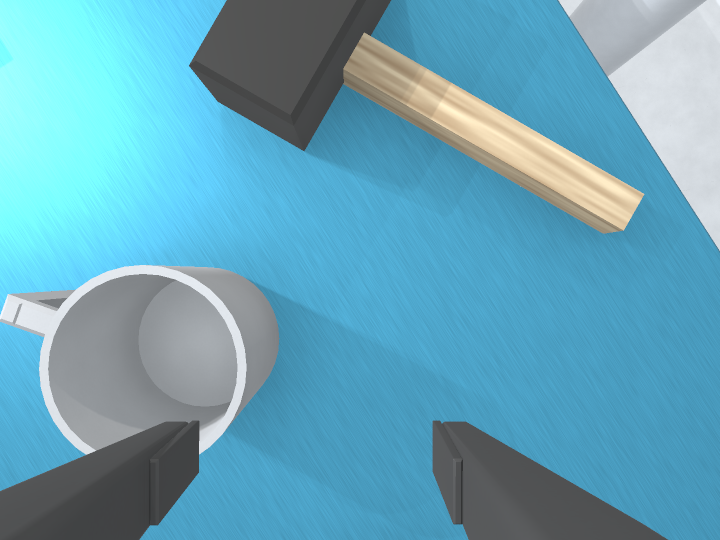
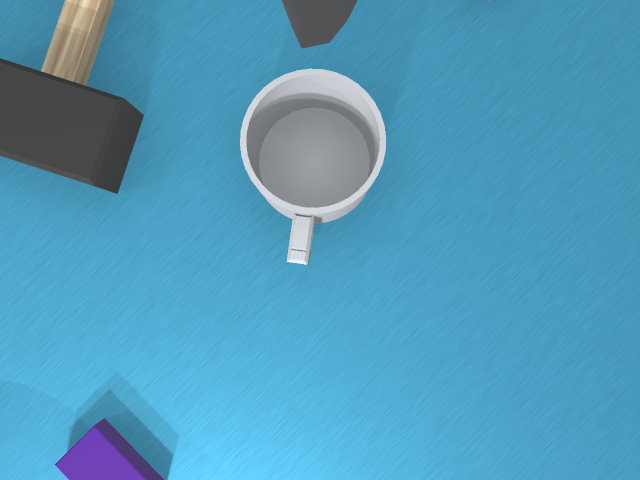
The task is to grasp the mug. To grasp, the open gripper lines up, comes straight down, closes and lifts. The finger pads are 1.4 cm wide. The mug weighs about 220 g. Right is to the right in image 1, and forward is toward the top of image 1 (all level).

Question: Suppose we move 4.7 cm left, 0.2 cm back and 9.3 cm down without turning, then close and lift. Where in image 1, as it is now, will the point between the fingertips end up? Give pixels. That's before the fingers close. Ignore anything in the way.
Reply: (227, 379)

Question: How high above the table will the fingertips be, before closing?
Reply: 5.8 cm

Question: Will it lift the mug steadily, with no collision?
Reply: Yes.

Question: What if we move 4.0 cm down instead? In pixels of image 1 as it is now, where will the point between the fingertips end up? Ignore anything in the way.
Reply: (324, 406)

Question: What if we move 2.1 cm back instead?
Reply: (316, 524)

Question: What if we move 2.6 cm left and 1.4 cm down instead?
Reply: (230, 430)

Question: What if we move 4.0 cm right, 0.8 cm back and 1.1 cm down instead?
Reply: (457, 462)

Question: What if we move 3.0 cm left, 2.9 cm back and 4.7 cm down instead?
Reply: (243, 483)

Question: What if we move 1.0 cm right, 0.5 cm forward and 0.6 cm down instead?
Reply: (352, 421)

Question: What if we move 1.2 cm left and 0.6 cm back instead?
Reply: (271, 468)

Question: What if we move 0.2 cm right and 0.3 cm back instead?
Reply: (323, 457)
